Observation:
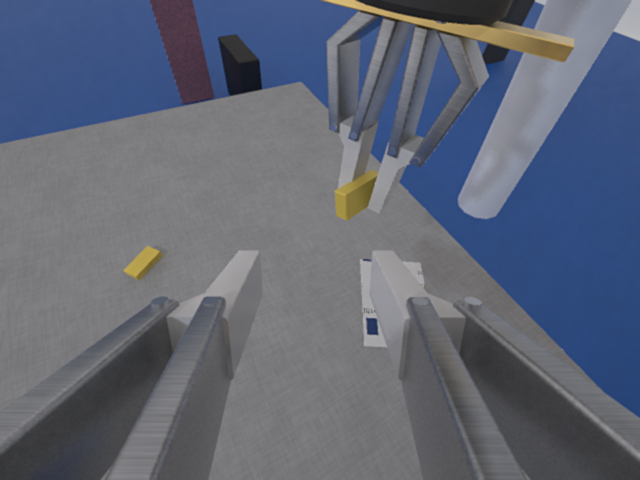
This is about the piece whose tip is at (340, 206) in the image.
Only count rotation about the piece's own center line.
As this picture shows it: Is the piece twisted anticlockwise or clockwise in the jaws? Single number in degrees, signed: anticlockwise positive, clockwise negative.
+16
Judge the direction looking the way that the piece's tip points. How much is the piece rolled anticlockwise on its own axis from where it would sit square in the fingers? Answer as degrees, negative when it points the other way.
-16
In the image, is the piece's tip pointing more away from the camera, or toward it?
toward
